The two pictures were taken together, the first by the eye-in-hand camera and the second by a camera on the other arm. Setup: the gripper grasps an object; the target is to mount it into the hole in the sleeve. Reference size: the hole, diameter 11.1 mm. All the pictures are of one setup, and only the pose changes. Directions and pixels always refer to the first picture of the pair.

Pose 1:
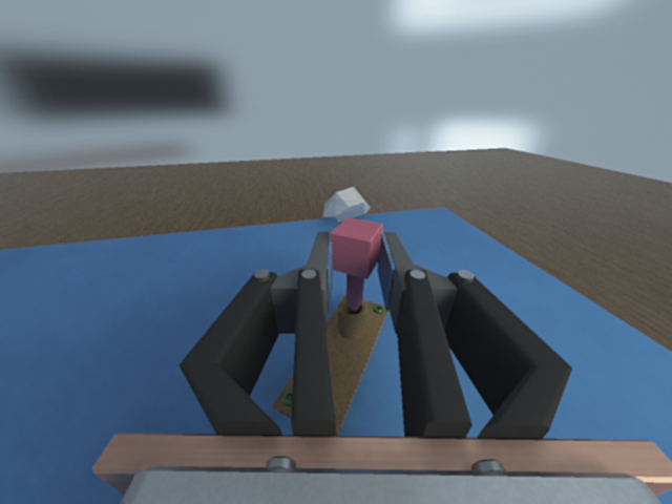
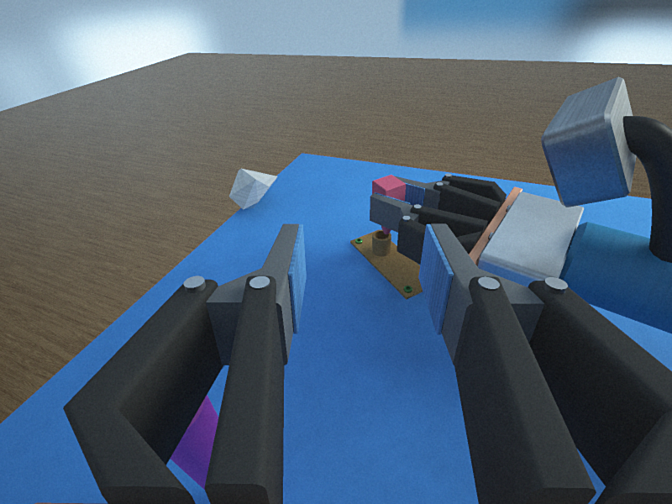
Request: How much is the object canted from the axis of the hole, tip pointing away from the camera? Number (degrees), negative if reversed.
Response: 0.0
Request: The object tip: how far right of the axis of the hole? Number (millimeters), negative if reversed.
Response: +1
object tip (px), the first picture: (354, 307)
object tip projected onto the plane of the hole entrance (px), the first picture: (353, 312)

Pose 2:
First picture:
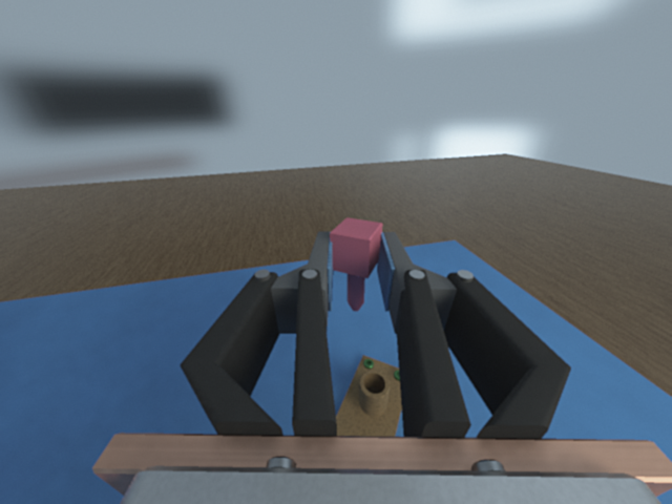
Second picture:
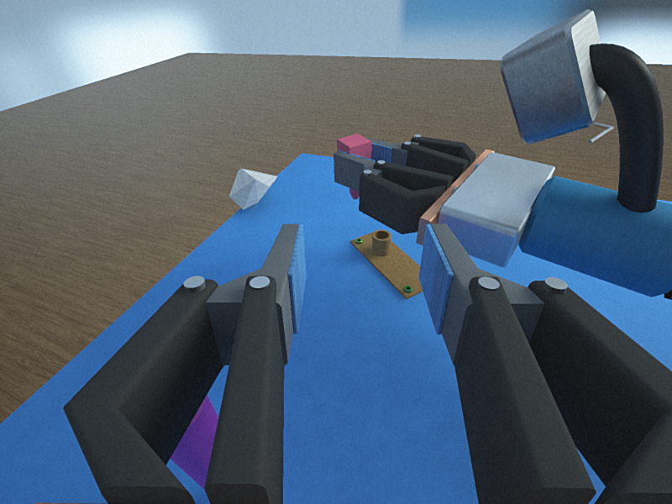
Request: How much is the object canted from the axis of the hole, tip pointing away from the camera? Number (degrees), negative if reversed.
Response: 0.0
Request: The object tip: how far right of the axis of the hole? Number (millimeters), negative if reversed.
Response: -11
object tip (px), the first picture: (355, 308)
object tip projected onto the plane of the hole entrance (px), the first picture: (354, 352)

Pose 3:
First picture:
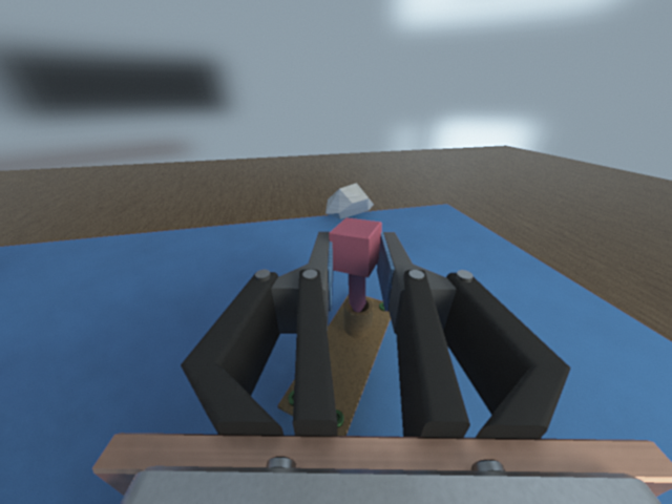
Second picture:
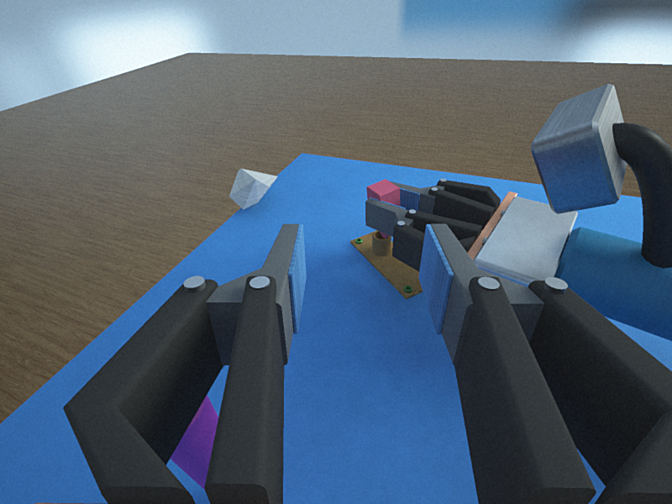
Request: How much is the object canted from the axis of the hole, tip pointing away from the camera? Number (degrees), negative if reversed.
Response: -2.8
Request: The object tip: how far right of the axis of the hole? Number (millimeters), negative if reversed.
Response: 0
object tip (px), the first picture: (357, 309)
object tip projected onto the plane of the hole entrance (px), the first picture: (357, 309)

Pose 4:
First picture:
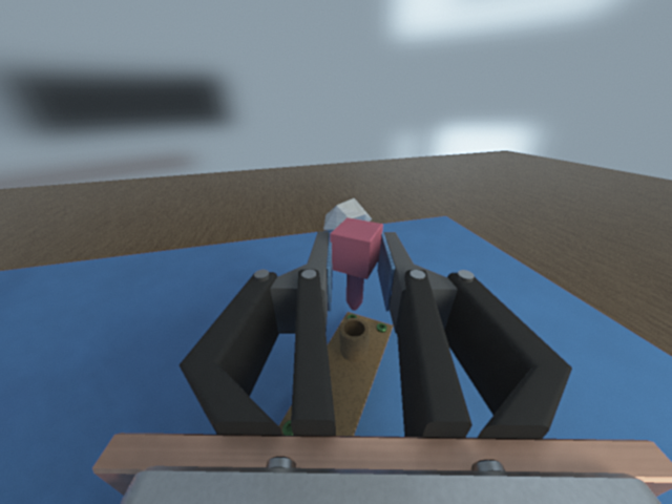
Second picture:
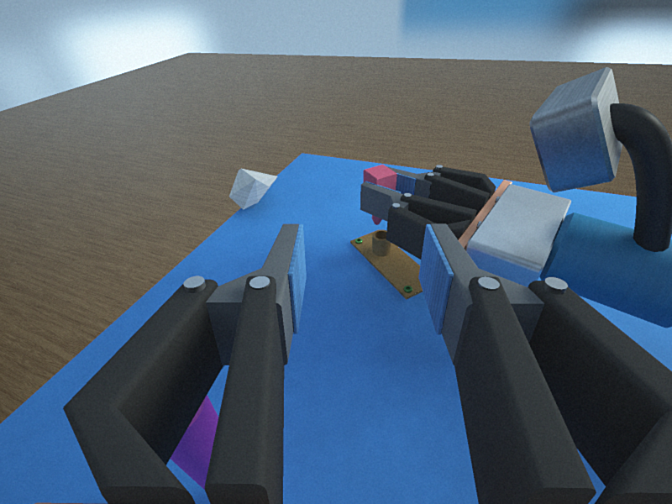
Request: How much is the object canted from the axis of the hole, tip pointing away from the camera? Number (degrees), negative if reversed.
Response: +1.3
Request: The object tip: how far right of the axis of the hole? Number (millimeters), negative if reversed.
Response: 0
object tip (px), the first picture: (354, 307)
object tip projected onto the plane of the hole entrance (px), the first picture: (354, 321)
